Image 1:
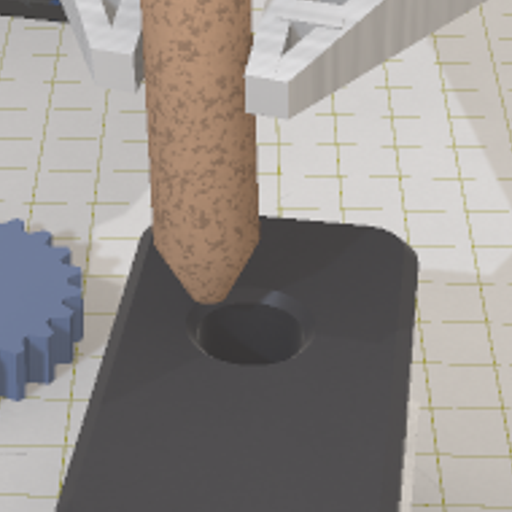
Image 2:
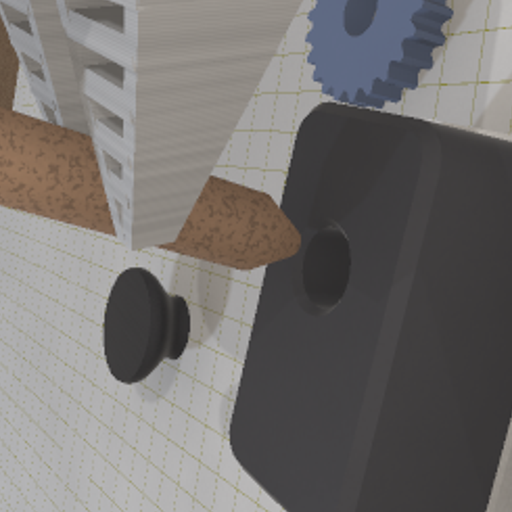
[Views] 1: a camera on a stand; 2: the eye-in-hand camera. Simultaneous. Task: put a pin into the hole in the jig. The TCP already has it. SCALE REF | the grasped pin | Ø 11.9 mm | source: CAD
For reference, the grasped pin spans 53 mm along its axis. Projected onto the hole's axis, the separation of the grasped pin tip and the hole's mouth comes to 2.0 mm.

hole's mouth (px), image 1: x=250, y=325
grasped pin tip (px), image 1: x=209, y=295
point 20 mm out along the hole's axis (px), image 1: x=255, y=173
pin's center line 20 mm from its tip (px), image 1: x=201, y=132
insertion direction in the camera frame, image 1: [-0.01, 0.90, 0.44]
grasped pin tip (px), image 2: x=293, y=243
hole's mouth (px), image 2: x=319, y=266
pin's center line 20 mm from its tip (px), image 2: x=176, y=208
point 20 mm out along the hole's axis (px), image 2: x=201, y=253
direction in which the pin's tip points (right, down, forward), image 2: [0.84, 0.26, 0.48]
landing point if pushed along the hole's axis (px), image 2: x=304, y=244
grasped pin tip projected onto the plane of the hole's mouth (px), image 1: x=208, y=310
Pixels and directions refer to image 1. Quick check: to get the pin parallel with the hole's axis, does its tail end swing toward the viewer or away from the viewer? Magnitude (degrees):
8° toward
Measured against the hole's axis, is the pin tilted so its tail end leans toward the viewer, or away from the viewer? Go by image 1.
away
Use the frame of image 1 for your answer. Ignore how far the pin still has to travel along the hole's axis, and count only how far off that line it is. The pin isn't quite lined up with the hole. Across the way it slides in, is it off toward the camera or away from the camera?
away
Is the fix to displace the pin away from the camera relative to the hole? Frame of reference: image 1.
No
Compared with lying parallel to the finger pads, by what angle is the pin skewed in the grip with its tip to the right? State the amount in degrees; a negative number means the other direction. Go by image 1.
7
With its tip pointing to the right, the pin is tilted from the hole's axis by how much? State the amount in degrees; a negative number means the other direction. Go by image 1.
3
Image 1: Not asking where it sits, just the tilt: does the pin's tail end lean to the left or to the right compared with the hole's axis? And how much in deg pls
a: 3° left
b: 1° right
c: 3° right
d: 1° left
a
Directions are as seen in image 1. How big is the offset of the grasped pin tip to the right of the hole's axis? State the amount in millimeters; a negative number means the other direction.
-4.8
